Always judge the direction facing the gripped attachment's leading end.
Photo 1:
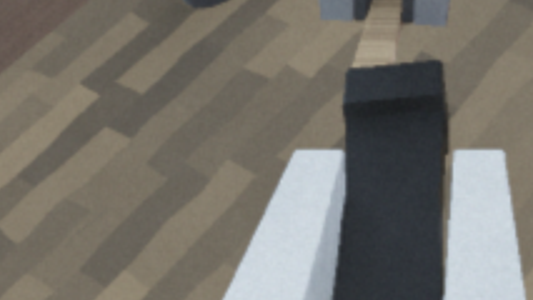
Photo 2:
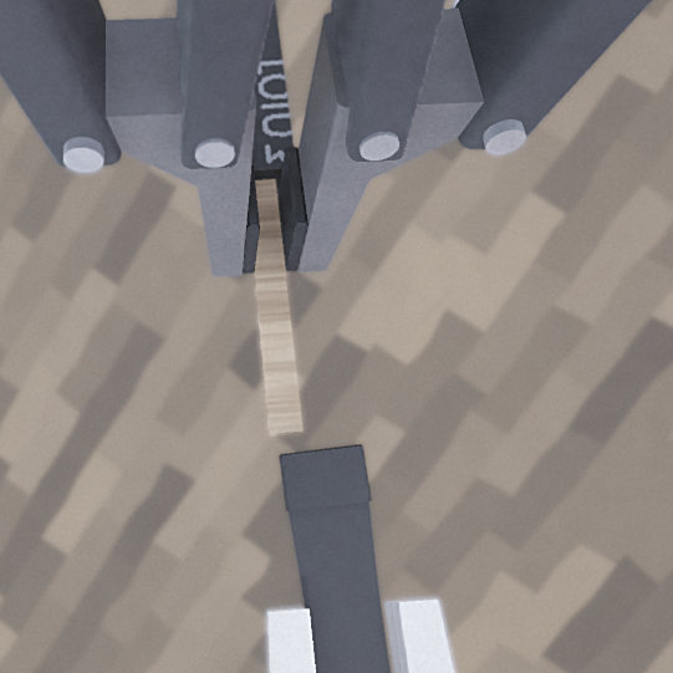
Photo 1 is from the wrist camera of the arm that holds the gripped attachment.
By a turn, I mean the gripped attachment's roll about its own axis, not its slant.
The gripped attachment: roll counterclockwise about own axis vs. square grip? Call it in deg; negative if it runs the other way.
-5
